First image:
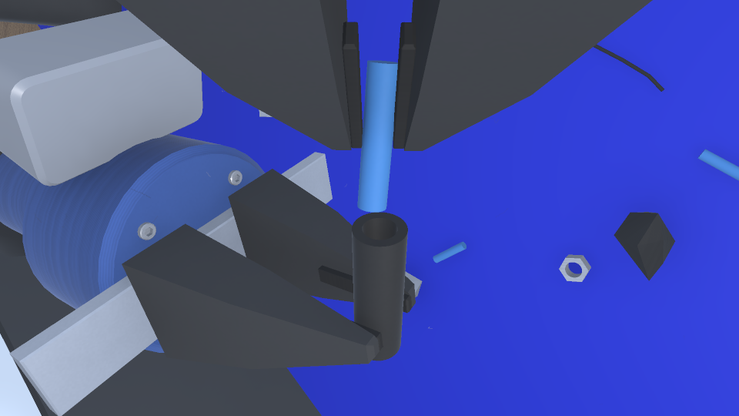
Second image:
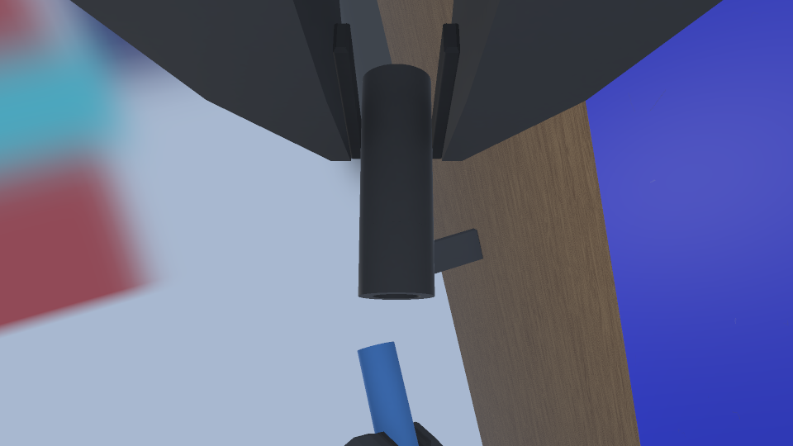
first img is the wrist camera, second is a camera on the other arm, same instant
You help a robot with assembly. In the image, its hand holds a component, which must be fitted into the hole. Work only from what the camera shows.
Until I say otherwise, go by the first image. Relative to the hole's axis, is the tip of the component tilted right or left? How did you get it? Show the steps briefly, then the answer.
Tip at [371, 206]
20 mm back along its center line: [379, 110]
If it were straight, that would be at [372, 118]
The difference has a component of 7.1 px right
At about 5.29 px/mm, that's 7.1 / 5.29 = 1.3 mm
Its rear end leans asin(1.3 / 20) = 4° that way, so its tip points left
=> left
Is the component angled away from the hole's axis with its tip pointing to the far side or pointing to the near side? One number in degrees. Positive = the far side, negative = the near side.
-14
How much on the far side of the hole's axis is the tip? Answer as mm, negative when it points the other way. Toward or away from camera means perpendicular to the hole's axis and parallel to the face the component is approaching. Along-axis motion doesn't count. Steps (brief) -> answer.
The first image: tip at [371, 206], hole at [379, 228]
The second image: tip at [375, 346], hole at [396, 296]
Let g be the gap along the axis, d the offset away from the first image's camera, and s the offset to the right in the first image
s ≈ -1.8 mm
In the first image it looks 4.5 mm out along the axis: 0.79 g + 0.61 d + 0.01 s = 4.5
In the second image it looks -3.3 mm across the axis (right is positive): 0.85 d + 0.52 s = -3.3
Solving: g = 7.9 mm, d = -2.8 mm
=> -2.8
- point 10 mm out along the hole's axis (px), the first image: [380, 191]
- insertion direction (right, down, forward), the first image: [0.00, 0.81, 0.58]
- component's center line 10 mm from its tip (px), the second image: [390, 410]
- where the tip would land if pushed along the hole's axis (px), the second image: [376, 296]
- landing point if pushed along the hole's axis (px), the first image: [371, 236]
